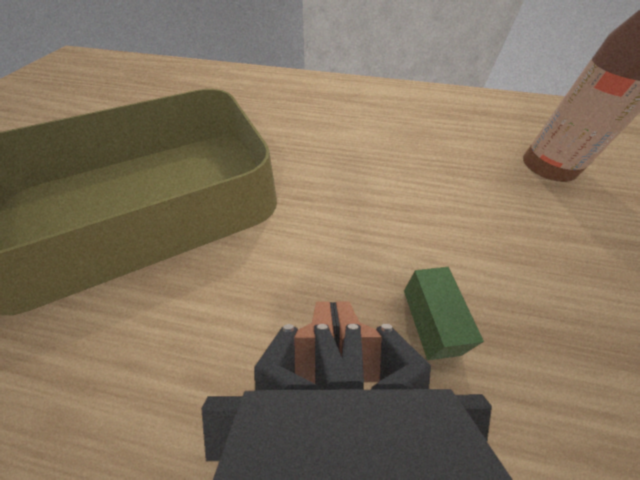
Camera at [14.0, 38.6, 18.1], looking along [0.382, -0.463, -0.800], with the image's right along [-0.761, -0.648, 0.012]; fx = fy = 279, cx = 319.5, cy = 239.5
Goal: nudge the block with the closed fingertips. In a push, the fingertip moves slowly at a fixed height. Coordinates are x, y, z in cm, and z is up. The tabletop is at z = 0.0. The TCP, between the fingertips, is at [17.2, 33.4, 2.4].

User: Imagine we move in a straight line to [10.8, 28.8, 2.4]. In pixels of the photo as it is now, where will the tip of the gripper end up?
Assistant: [471, 331]

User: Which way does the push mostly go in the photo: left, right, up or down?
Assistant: right

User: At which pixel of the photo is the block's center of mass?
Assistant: [438, 312]

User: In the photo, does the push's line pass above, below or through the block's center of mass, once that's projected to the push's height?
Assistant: Below it

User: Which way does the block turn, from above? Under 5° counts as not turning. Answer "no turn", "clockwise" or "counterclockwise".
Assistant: counterclockwise

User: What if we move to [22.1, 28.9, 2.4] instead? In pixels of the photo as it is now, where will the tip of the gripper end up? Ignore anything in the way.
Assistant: [318, 230]

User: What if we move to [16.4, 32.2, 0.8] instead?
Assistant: [354, 322]
